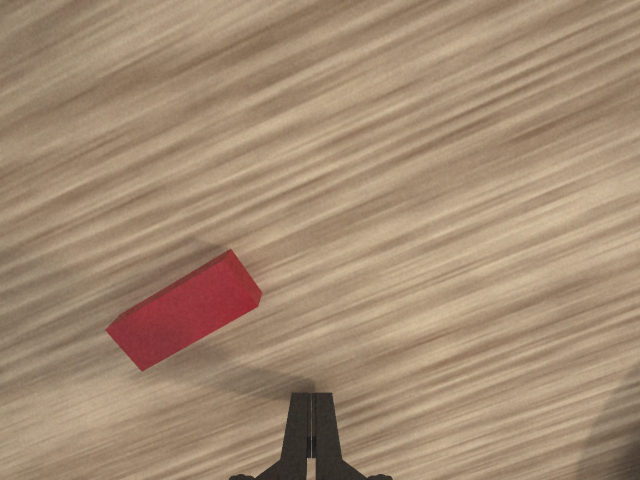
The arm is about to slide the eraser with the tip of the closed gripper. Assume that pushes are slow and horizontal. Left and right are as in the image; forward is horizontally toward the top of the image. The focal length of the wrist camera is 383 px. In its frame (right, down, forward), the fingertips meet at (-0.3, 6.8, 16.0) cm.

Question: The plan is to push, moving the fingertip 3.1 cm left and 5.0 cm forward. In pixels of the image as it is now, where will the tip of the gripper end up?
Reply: (228, 294)

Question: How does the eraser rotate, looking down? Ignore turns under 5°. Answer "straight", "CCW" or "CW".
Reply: CCW

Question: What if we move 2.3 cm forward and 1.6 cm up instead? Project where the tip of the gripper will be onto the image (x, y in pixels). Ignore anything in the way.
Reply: (311, 381)

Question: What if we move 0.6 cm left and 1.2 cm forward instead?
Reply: (298, 377)
